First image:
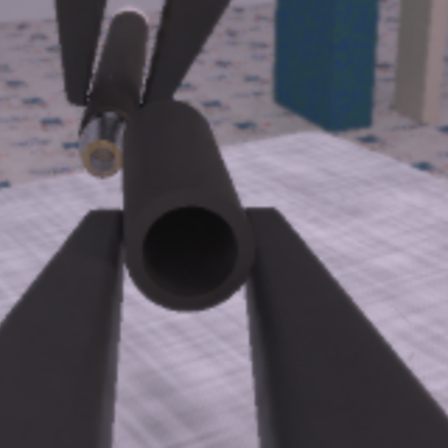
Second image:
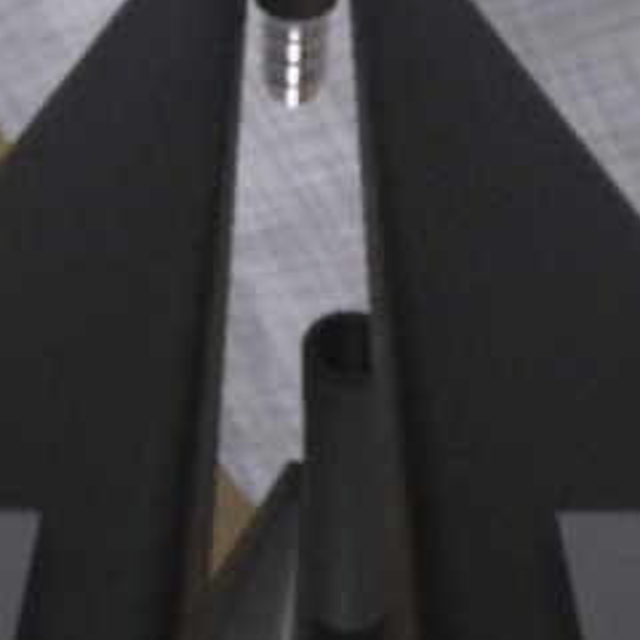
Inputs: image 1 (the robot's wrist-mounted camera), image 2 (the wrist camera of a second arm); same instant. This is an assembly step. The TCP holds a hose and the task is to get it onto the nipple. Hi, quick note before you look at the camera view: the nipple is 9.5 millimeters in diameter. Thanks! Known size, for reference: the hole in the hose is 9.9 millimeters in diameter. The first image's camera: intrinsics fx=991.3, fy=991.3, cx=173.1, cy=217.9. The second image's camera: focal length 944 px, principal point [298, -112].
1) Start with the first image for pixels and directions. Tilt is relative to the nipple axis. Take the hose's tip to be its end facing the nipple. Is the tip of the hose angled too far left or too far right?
Too far left
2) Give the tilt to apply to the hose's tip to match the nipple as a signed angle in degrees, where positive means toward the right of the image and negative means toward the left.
+3°
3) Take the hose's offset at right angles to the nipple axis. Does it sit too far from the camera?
No.
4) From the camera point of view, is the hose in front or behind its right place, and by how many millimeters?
In front, 15.0 mm
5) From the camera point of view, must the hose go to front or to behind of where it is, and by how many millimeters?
To behind, 15.0 mm
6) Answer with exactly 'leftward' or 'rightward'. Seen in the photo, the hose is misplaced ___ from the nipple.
rightward
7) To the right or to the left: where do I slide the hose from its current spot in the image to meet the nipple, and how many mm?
To the left, 10.1 mm
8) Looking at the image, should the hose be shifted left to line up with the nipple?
Yes
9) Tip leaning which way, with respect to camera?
Away from the camera.
